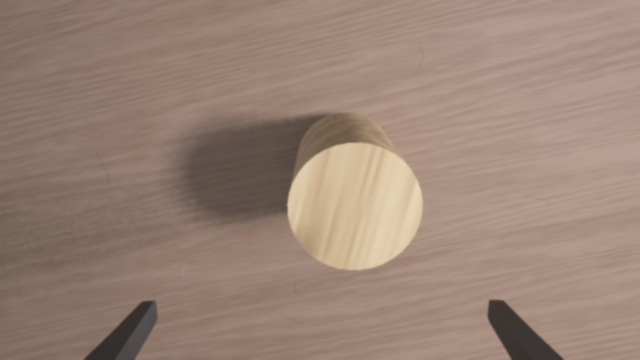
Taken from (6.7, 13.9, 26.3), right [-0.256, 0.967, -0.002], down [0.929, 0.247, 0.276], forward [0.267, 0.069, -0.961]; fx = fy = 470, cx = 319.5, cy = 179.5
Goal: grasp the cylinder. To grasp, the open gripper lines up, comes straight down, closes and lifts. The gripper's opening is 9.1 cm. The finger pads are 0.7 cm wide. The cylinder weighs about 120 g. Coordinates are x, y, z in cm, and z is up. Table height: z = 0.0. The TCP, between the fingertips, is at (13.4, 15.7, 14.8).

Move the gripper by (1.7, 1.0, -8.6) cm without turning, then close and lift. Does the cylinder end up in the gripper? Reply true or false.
false

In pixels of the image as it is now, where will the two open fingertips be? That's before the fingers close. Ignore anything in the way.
(234, 245) and (431, 244)
